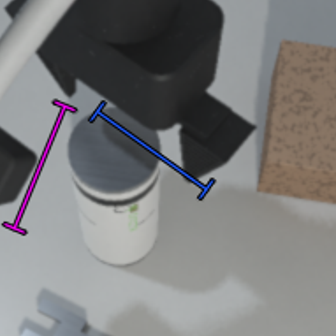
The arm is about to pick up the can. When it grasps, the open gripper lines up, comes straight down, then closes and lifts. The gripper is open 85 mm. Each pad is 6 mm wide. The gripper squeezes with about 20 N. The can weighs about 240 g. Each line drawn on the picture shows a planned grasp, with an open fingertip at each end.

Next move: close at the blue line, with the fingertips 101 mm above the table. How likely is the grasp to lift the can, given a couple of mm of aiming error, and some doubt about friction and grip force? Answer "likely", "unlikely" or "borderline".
unlikely
